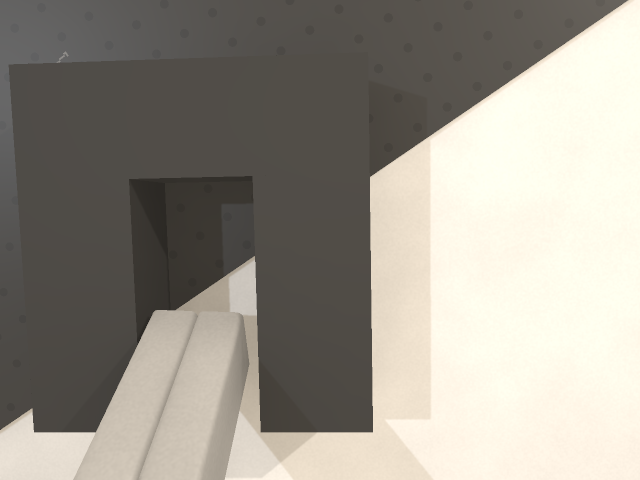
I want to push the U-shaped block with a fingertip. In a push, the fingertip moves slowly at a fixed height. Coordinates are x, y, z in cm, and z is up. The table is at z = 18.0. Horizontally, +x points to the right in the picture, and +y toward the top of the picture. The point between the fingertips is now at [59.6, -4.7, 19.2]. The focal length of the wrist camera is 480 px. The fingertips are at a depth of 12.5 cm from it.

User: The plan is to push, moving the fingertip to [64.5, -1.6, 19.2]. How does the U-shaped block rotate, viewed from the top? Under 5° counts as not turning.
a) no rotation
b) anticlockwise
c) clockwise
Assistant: b

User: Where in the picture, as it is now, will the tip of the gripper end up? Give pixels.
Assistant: [391, 216]

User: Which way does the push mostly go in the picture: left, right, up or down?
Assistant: right

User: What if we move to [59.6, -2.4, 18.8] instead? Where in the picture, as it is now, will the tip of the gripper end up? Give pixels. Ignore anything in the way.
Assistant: [206, 248]
